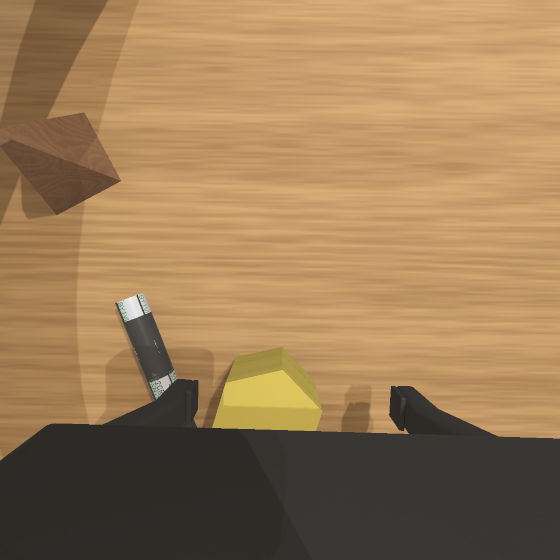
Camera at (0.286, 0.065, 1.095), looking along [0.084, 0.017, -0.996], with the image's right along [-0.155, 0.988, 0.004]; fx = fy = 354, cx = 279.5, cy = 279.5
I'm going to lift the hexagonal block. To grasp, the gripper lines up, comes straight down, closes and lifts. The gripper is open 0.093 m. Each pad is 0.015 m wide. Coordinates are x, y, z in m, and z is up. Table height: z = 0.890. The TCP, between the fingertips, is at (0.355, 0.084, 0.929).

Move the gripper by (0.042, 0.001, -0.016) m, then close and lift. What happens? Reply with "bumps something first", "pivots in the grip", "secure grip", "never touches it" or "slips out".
slips out
